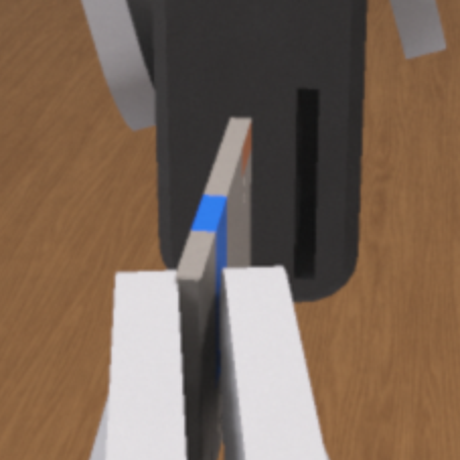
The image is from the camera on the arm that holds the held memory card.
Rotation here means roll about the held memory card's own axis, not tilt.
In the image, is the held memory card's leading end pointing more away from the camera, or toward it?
away
